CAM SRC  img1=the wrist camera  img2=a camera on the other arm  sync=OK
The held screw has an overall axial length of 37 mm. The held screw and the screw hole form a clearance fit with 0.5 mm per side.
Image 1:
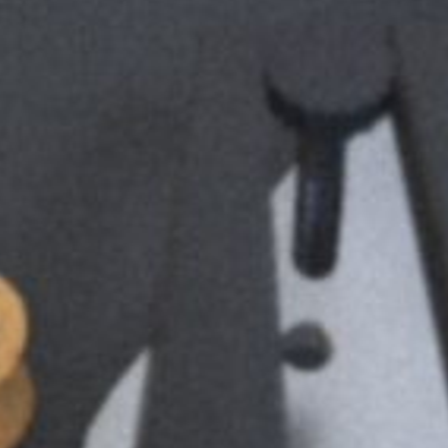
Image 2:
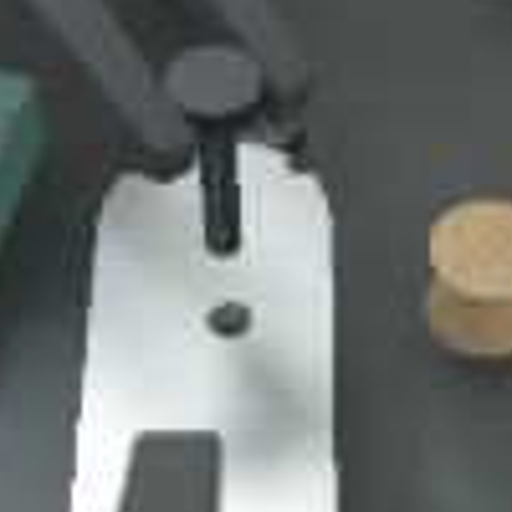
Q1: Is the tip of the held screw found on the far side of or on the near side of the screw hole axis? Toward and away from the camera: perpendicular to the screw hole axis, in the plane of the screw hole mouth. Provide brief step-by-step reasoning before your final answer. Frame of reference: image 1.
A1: Image 1: bottom at (314, 260), screw hole at (306, 345)
Image 2: bottom at (223, 244), screw hole at (229, 318)
Let g be the gap along the axis, d the offset away from image 1's camera, and s the offset to the right in image 1
s ≈ -0.1 mm
In image 1 it looks 9.8 mm out along the axis: 0.54 g + 0.84 d = 9.8
In image 2 it looks 11.7 mm out along the axis: 0.57 g - 0.76 d - 0.31 s = 11.7
Solving: g = 19.4 mm, d = -0.8 mm
Final answer: Near side

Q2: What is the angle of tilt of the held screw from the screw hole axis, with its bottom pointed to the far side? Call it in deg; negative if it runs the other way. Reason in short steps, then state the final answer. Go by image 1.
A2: Bottom at (314, 260)
30 mm back along its center line: (326, 102)
If it were straight, that would be at (331, 94)
The difference has a component of 9.0 px to the near side
At about 6.87 px/mm, that's 9.0 / 6.87 = 1.3 mm
Its rear end leans asin(1.3 / 30) = 2° that way, so its bottom points to the far side
Final answer: 2
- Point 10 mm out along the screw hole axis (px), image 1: (310, 300)
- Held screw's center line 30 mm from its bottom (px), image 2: (215, 113)
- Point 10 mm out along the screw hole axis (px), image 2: (227, 283)
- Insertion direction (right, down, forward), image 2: [0.00, 0.66, 0.75]
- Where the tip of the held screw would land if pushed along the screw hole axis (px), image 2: (227, 315)
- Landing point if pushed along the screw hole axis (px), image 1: (305, 350)

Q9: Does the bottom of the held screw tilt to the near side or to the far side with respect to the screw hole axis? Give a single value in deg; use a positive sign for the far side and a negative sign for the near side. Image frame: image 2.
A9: -3

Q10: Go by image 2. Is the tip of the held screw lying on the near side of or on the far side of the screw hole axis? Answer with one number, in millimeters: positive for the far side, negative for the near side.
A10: 0.7
